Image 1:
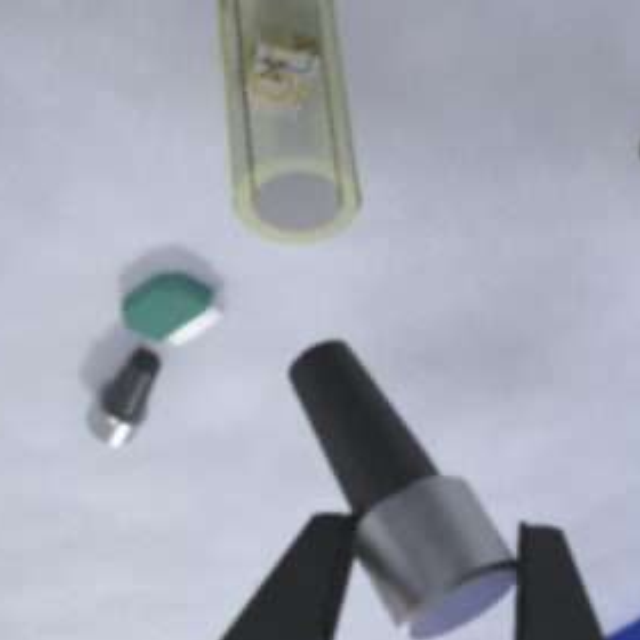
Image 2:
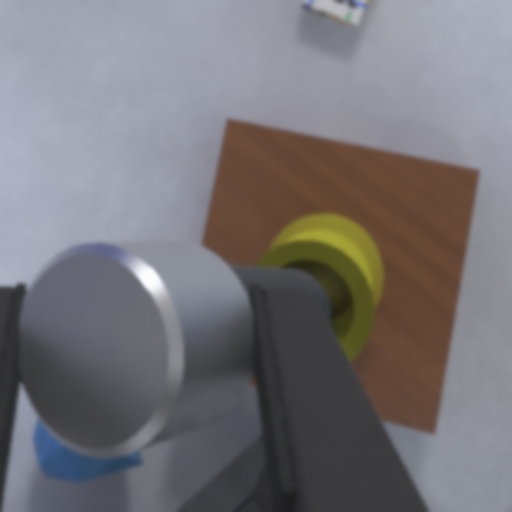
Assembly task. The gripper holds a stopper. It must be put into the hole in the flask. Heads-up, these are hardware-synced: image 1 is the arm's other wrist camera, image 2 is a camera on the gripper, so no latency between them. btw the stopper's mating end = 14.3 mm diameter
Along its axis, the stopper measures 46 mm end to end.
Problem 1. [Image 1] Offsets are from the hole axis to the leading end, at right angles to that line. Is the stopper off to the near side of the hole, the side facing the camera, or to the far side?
far
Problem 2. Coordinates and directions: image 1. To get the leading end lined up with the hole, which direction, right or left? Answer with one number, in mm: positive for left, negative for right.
0.6
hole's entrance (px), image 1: (297,203)
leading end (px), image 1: (319,363)
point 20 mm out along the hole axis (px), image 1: (309,303)
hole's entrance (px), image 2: (307,306)
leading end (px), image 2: (292,311)
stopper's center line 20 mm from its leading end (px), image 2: (220,324)
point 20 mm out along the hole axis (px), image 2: (300,320)
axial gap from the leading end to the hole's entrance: 29.9 mm
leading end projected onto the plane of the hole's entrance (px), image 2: (304,291)
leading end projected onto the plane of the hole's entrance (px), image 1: (302,212)
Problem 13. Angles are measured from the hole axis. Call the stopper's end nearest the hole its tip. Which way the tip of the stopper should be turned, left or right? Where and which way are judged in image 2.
It should be turned to the left.
